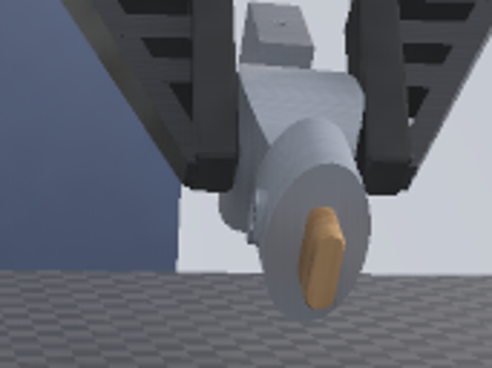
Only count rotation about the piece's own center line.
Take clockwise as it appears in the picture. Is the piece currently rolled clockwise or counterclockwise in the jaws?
Clockwise
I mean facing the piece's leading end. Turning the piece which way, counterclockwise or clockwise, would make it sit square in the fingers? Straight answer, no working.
Counterclockwise
